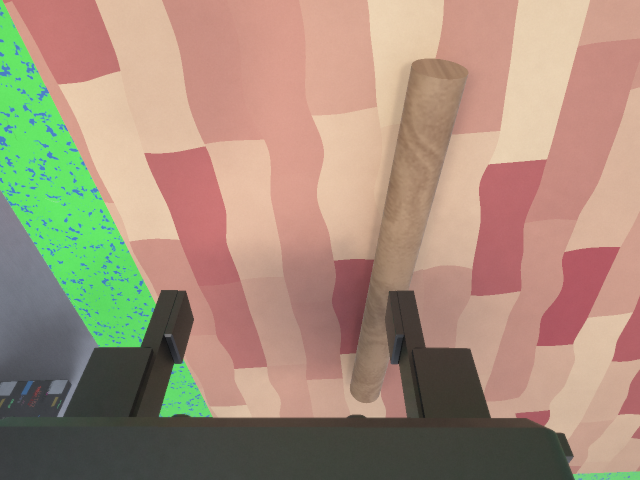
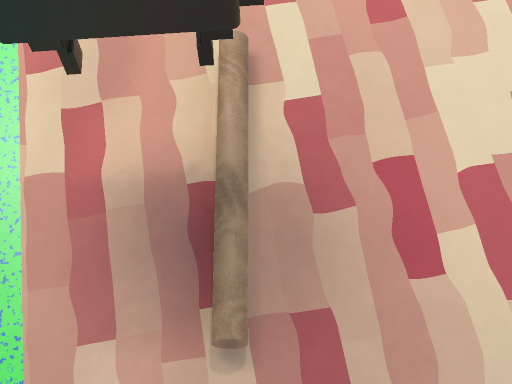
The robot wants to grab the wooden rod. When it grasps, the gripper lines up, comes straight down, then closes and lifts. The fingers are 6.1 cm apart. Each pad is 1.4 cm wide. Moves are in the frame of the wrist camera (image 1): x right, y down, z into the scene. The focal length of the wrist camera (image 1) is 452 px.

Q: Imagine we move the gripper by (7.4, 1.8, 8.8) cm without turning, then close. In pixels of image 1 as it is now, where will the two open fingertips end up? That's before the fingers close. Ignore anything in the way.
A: (386, 314) and (506, 314)

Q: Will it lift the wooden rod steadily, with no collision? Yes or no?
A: No

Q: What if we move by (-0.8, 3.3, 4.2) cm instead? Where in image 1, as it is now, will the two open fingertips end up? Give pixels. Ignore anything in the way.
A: (201, 372) and (351, 372)

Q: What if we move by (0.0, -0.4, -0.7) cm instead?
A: (183, 294) and (390, 295)

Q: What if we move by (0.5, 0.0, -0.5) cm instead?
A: (201, 306) and (404, 307)

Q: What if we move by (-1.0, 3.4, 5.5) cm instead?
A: (203, 365) and (344, 365)

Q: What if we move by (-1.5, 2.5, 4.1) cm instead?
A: (183, 353) and (335, 353)
